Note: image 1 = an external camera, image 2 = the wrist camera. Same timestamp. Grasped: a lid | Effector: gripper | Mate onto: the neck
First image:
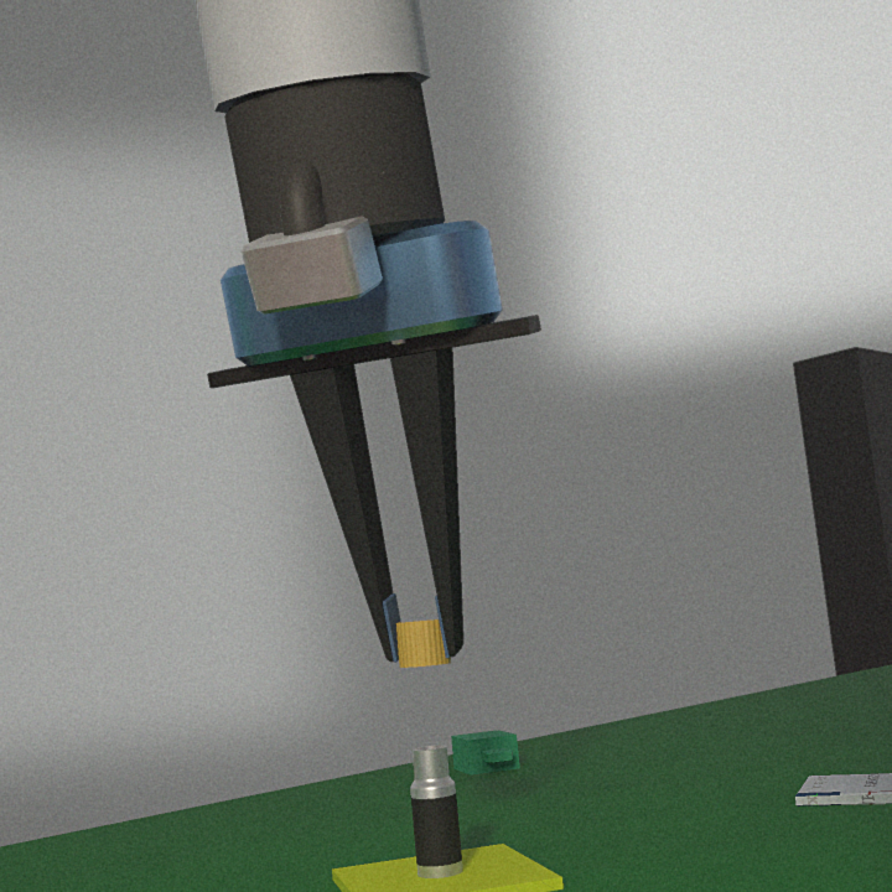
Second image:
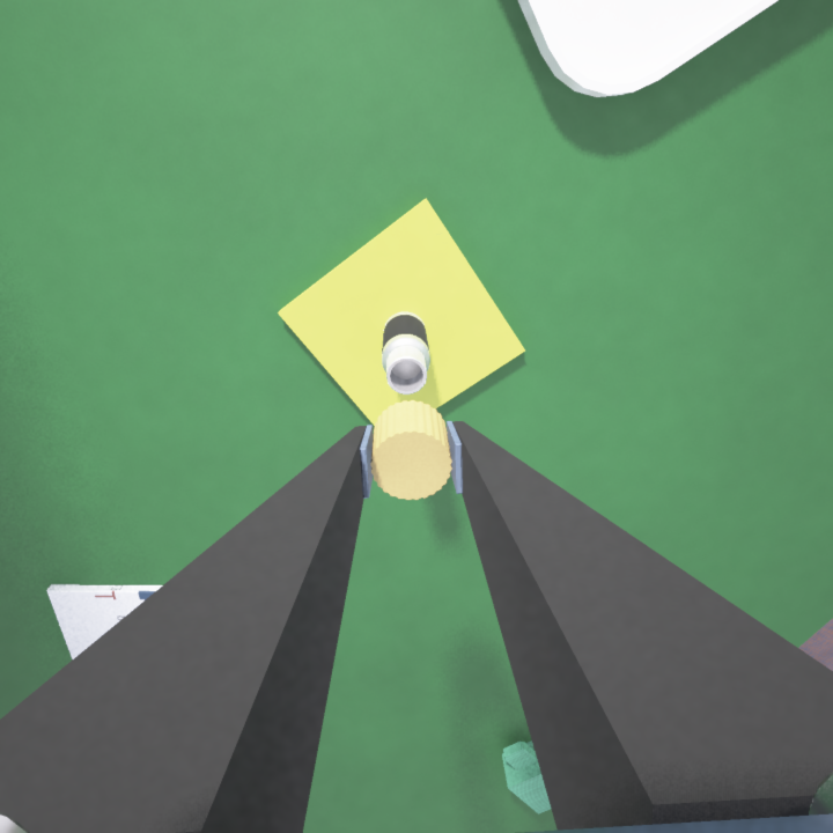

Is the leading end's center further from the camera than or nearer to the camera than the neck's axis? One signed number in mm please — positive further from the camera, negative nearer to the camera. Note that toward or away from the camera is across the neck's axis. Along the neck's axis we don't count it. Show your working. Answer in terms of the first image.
The first image: leading end at (425, 665), neck at (429, 747)
The second image: leading end at (410, 433), neck at (406, 376)
Let g be the gap along the axis, d the offset away from the first image's camera, and s the offset to the right in the first image
s ≈ 1.2 mm
In the first image it looks 29.7 mm out along the axis: 0.99 g + 0.11 d = 29.7
In the second image it looks 15.1 mm out along the axis: 0.38 g + 0.86 d + 0.32 s = 15.1
Solving: g = 29.5 mm, d = 4.1 mm
Final answer: +4.1

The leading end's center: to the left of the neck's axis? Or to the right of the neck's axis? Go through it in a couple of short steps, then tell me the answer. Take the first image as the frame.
Leading end at (425, 665), neck at (429, 747)
Gap along the axis ≈ 29.4 mm
Pushed straight on, it lands at (432, 745)
Its miss has a component of 3.4 px to the right
Scale that way ≈ 2.73 px/mm
Offset = 3.4 / 2.73 = 1.2 mm
Final answer: right
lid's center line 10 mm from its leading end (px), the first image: (423, 638)
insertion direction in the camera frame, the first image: [0.09, 0.99, -0.14]
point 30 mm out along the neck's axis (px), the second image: (408, 420)
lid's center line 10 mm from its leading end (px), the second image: (410, 452)
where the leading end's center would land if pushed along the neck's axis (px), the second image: (408, 388)

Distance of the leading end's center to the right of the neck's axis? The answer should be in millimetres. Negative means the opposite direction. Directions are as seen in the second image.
+0.2
